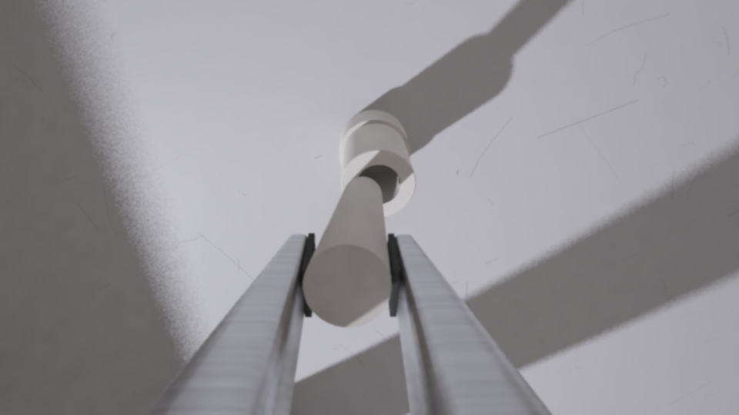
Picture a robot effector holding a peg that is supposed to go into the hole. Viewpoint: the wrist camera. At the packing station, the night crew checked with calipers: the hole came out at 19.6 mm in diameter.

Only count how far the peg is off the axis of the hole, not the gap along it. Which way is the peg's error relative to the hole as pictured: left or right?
Left

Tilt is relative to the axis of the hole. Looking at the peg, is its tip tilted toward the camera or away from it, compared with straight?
away

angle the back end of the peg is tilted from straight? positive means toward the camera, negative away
+18°

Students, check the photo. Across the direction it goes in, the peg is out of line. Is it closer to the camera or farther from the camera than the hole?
Farther
